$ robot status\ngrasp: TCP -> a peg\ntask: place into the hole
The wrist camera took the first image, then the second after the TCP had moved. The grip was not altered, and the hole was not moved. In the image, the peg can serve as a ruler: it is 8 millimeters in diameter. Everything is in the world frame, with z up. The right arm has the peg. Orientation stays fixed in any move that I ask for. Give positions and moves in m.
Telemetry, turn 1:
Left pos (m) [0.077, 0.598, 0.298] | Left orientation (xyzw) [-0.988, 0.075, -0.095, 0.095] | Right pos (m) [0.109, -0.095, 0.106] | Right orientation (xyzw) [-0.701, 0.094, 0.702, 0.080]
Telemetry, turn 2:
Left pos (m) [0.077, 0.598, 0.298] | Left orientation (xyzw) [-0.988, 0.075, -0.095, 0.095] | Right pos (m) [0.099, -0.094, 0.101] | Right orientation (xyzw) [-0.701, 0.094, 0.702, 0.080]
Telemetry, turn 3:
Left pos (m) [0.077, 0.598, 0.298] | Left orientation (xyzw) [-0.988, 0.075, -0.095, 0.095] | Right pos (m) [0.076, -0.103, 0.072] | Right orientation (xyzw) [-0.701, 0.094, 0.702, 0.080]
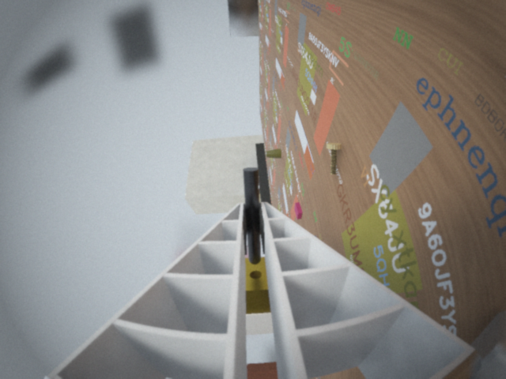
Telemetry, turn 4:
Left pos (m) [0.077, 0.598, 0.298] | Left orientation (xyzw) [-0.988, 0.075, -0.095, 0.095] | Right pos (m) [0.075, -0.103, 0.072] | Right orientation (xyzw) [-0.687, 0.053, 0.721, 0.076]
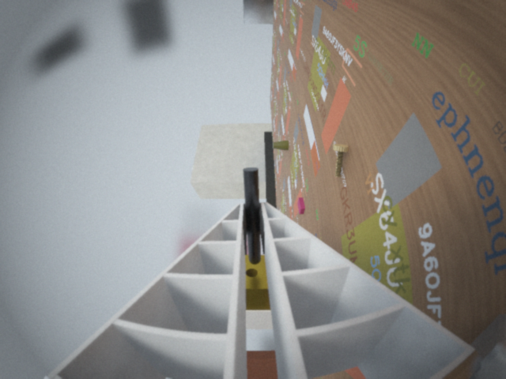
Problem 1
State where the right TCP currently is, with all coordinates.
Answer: [0.075, -0.103, 0.072]
